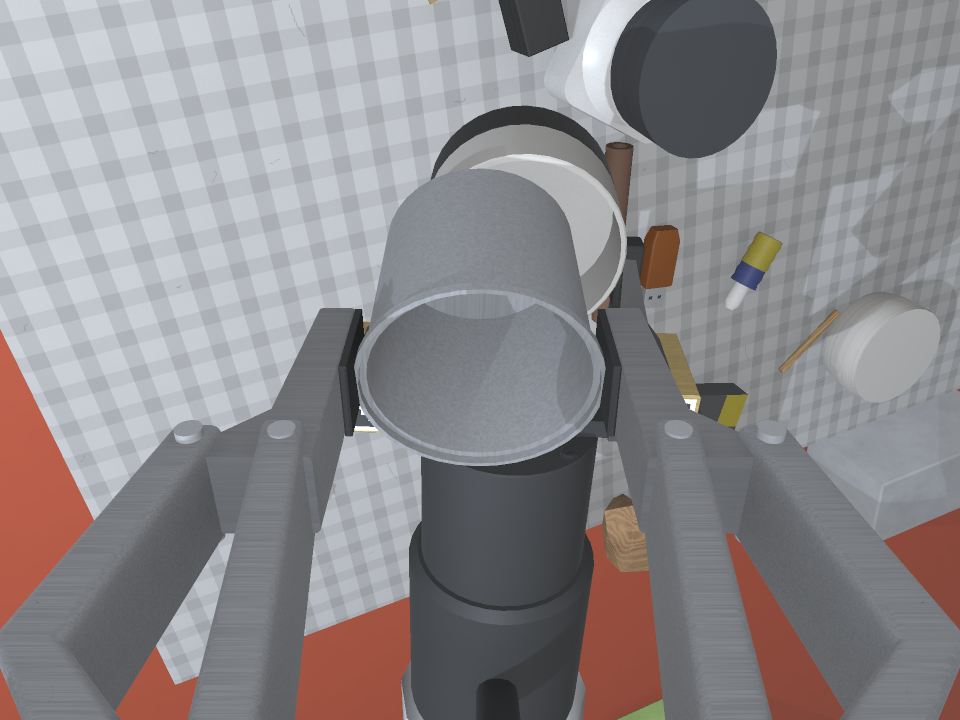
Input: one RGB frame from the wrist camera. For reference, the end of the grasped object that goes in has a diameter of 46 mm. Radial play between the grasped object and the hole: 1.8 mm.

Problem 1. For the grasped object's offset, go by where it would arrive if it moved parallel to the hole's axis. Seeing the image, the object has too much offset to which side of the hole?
The left
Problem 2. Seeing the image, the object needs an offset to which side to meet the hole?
The right
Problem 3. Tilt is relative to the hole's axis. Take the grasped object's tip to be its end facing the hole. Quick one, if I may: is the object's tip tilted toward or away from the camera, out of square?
Toward
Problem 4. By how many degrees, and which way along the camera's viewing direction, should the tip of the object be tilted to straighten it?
8.0° away from the camera
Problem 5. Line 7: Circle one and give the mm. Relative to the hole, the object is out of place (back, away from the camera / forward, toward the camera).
Forward, toward the camera, 3.1 mm
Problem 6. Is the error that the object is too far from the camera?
No
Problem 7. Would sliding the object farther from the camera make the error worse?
No
